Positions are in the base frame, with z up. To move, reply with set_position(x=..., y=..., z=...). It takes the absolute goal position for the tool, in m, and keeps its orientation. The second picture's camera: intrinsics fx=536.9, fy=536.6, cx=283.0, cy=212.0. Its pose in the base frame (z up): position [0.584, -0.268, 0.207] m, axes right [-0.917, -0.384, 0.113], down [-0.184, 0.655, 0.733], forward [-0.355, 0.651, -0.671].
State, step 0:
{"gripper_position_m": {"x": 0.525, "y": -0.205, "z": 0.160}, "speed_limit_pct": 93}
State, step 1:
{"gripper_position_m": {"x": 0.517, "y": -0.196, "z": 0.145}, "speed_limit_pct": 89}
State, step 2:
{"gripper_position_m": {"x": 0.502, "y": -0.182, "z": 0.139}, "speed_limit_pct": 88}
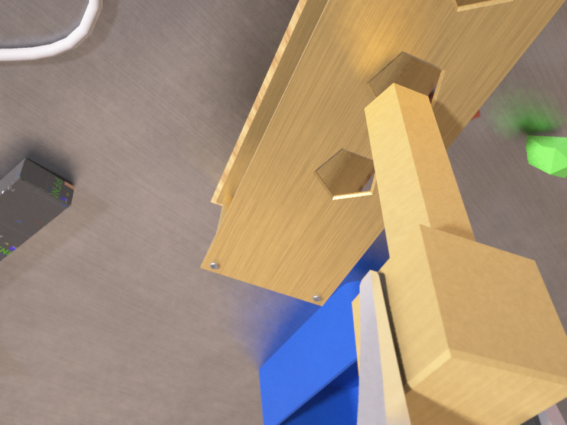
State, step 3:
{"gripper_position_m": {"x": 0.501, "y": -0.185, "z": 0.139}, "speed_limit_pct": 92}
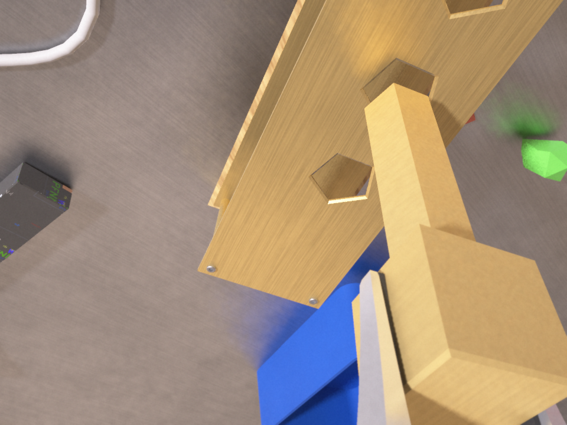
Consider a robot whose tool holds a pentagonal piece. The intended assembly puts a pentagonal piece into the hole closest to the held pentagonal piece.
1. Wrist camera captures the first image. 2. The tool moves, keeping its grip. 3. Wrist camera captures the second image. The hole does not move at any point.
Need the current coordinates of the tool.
{"x": 0.501, "y": -0.185, "z": 0.139}
